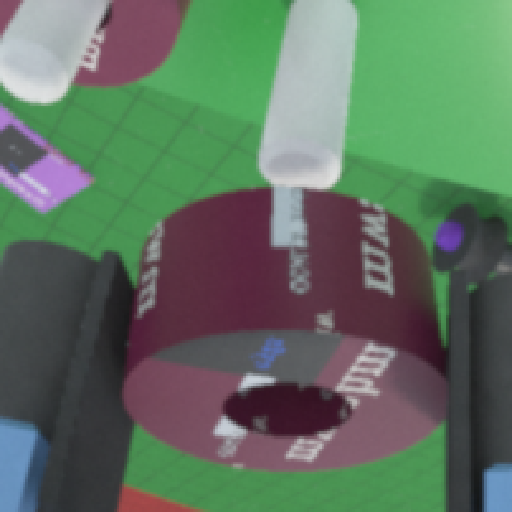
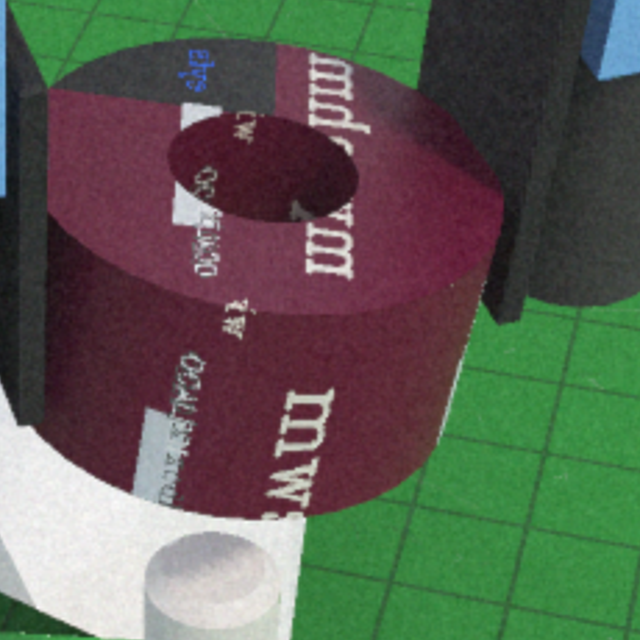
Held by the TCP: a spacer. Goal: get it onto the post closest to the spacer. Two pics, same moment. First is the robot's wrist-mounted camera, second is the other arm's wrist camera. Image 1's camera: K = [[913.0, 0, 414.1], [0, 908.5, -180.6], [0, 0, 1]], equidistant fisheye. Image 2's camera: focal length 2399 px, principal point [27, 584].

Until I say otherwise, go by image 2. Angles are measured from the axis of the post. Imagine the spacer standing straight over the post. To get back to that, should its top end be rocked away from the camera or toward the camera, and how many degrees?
Toward the camera, 2 degrees.
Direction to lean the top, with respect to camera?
Toward the camera.
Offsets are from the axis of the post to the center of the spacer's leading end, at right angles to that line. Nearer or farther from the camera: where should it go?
nearer
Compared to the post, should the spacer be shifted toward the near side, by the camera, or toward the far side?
Toward the near side, 1.9 mm.
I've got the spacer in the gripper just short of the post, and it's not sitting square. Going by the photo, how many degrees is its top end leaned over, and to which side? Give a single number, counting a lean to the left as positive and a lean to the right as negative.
-7°
